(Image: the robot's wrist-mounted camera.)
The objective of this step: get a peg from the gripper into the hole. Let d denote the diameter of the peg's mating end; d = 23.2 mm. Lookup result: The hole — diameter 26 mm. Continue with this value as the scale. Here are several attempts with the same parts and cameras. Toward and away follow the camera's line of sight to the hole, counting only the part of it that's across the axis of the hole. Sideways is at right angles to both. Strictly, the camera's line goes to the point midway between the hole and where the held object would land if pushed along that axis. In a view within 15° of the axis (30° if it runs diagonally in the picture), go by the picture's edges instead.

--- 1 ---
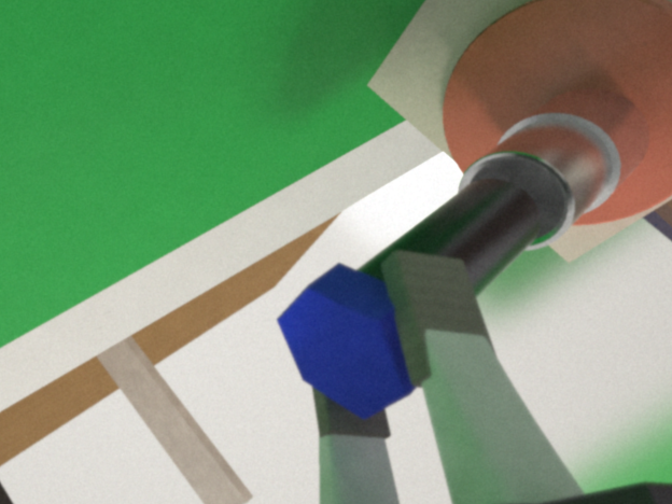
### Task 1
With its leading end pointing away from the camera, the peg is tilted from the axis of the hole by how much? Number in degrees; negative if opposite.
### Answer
0
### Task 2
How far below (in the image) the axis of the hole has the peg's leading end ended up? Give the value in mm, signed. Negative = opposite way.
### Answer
0.0
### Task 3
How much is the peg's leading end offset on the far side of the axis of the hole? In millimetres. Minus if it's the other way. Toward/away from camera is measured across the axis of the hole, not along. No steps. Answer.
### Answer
0.0
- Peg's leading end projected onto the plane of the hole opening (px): (510, 202)

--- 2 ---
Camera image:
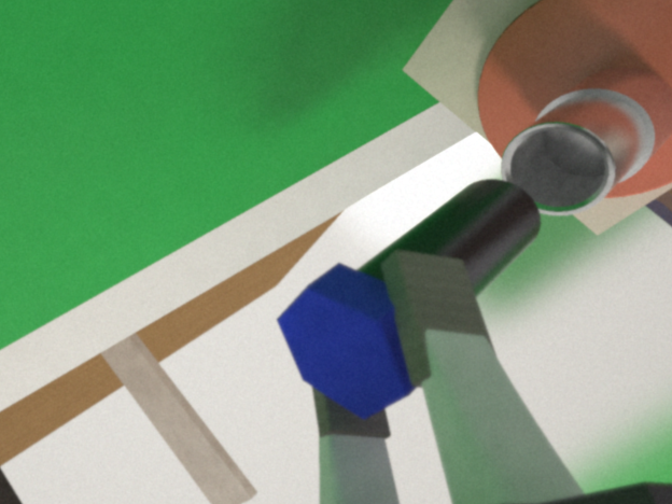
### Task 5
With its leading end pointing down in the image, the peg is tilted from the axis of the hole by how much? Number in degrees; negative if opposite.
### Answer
0
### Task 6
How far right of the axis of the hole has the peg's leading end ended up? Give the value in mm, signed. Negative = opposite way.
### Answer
-1.1
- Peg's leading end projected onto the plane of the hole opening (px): (549, 169)

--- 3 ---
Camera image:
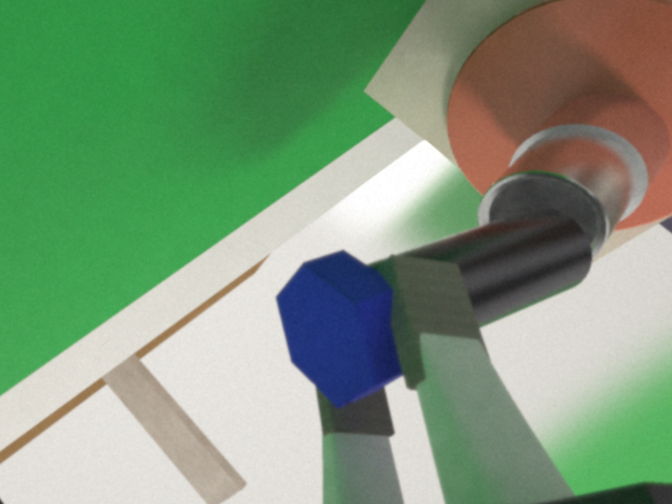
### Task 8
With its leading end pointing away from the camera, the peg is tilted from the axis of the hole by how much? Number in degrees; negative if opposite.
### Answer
2
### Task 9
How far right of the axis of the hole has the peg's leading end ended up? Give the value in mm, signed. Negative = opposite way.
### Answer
5.1
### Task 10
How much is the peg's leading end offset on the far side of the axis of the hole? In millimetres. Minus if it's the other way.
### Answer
1.1
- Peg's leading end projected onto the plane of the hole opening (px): (554, 236)

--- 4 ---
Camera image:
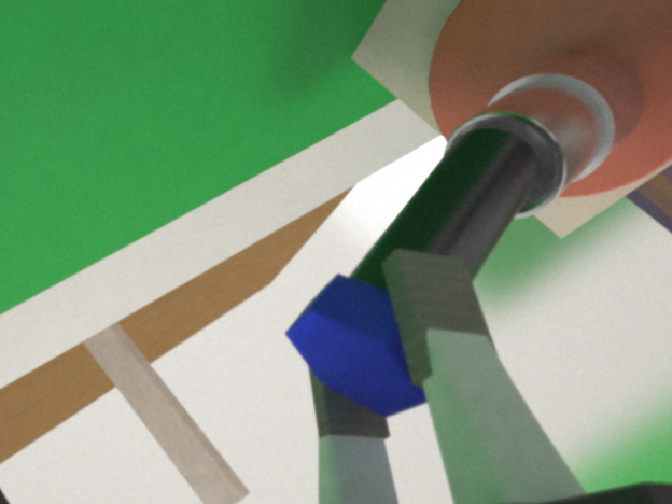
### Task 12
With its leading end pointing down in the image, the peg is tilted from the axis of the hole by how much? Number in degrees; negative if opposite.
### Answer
-13
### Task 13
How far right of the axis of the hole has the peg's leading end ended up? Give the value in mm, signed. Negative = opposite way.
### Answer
-1.1
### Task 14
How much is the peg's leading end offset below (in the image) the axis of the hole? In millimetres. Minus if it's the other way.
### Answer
-1.8
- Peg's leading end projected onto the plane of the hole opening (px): (497, 160)

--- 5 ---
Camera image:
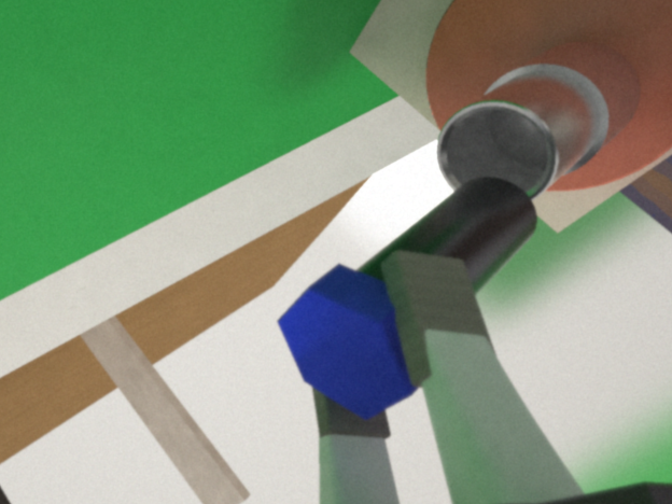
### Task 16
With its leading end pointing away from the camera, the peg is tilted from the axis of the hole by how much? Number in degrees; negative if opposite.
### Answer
0
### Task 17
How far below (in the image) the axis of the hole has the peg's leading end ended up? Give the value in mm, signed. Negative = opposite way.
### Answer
12.0
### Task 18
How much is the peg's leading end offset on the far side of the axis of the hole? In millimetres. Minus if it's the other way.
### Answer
11.3
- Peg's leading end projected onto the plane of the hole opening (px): (493, 212)

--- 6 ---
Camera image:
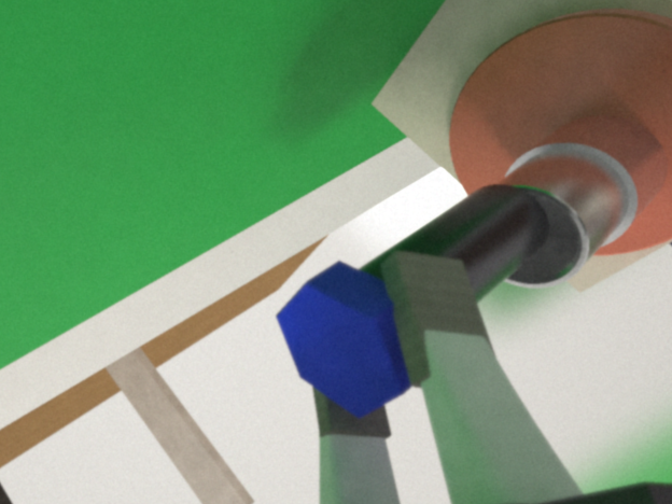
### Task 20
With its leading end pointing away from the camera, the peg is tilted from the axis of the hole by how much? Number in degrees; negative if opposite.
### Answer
0
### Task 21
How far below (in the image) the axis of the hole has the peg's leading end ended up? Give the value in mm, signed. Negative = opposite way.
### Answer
-6.2
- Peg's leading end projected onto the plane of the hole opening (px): (503, 222)

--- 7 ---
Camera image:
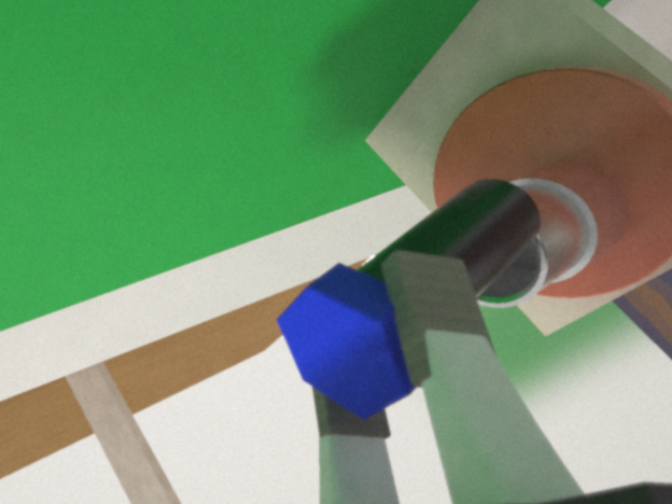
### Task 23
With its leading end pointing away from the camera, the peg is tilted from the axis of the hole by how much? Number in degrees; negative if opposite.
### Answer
-4
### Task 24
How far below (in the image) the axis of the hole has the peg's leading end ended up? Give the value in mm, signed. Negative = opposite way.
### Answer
-9.0
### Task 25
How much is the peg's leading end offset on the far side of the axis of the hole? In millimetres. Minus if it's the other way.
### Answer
-10.0
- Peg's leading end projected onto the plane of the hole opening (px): (497, 215)

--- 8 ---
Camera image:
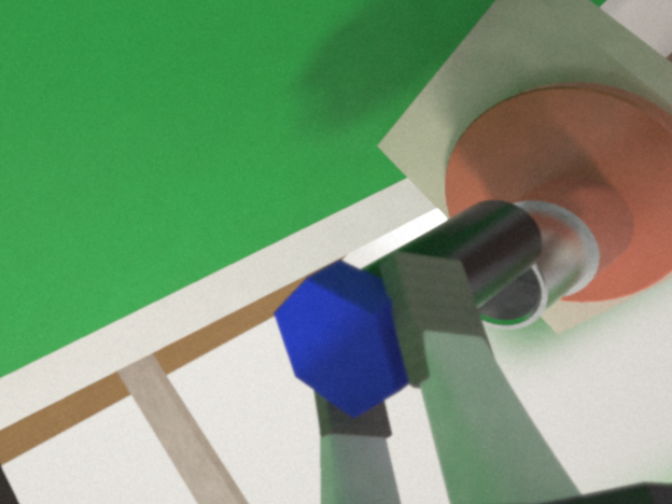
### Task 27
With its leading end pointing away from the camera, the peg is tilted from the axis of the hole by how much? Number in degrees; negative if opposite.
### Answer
3
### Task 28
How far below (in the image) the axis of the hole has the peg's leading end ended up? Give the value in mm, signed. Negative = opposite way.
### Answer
-9.6
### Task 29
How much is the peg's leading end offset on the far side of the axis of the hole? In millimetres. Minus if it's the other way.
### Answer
-18.2
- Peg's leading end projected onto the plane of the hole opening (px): (511, 228)
